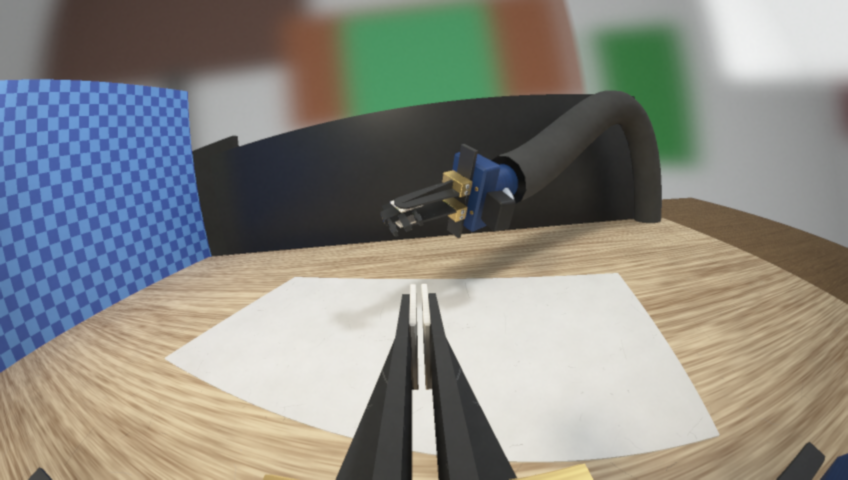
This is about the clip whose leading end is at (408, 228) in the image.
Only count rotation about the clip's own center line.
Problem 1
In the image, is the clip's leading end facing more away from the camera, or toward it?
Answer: Toward
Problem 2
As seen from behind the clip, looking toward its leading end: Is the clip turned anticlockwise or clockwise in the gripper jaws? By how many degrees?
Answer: Clockwise, 18.5 degrees
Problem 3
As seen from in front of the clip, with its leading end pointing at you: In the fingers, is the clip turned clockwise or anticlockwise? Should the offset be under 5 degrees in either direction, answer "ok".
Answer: Anticlockwise
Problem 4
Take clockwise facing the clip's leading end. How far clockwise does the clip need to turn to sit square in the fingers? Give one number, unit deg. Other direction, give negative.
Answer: 18.5
